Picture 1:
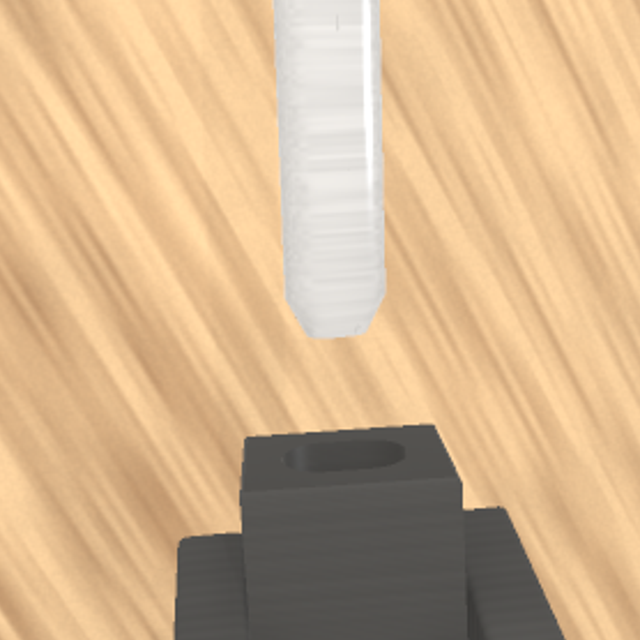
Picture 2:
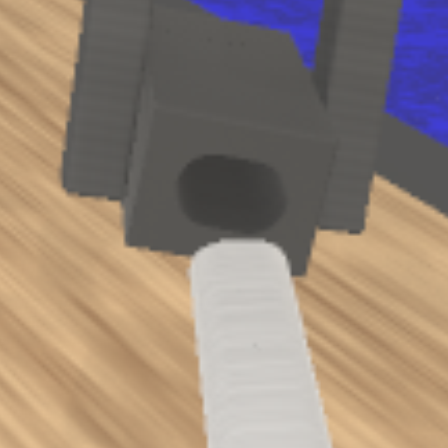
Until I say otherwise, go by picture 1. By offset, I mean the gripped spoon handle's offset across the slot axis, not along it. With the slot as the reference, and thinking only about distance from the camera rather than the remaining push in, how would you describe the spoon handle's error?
Further from the camera than the target

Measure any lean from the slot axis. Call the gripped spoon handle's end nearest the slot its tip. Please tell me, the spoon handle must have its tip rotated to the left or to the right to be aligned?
To the right.
